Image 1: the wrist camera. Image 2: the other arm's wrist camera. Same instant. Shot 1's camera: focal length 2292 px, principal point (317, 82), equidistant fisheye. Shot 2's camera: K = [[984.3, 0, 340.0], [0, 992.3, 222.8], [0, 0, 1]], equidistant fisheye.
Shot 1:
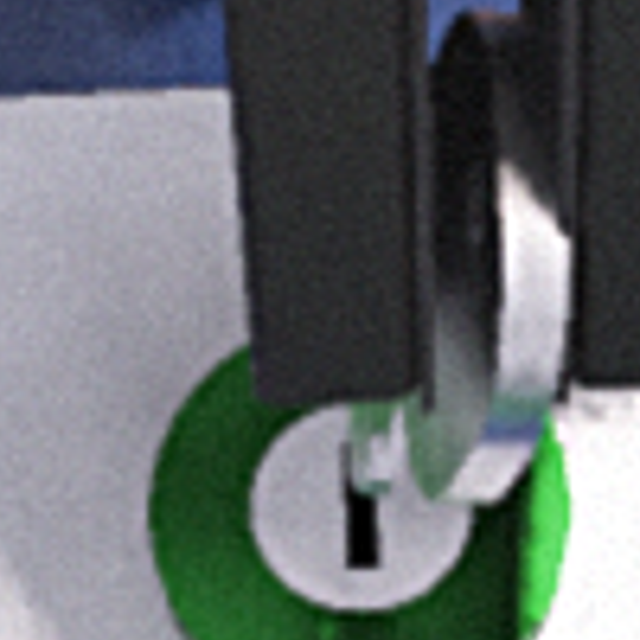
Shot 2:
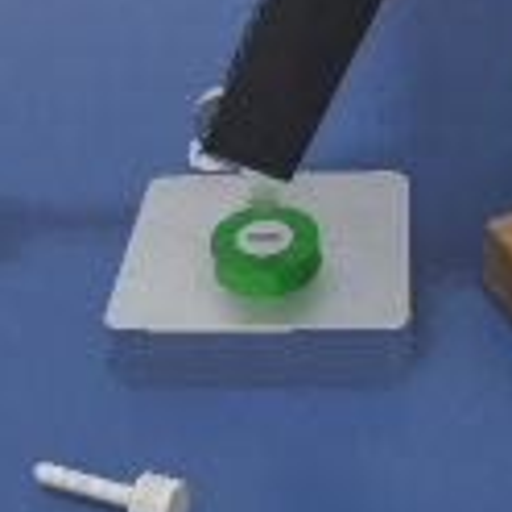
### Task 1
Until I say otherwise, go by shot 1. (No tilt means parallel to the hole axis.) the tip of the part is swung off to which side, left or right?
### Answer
left
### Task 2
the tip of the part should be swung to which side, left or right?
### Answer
right
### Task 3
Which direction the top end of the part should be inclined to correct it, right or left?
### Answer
It should be inclined to the left.
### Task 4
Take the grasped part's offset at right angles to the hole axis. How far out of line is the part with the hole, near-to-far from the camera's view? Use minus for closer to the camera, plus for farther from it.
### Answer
+1 mm
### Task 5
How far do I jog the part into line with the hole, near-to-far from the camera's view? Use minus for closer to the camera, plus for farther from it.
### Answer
-1 mm
